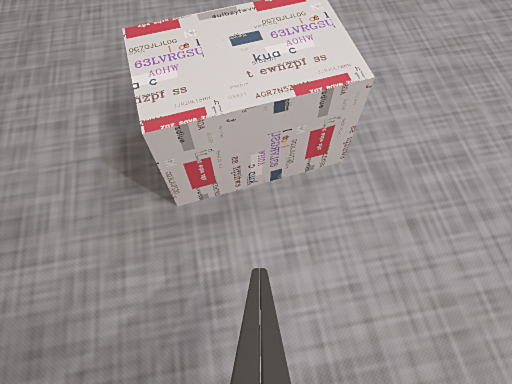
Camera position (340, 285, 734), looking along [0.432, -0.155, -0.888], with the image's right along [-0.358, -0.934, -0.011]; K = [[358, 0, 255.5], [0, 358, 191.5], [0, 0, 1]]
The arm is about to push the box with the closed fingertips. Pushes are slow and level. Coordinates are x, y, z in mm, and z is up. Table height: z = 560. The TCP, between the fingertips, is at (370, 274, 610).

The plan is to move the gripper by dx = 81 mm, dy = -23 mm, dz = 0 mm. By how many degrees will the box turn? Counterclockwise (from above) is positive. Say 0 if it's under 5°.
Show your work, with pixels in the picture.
The push goes from (259, 273) to (242, 91).
In the picture, it goes mostly up.
The center of mass is at (245, 102). Projected to the push's height, it's at (243, 77).
The push's line passes through the center of mass.
Pushing up, through the center of mass, slides it with almost no turn.
Answer: 0
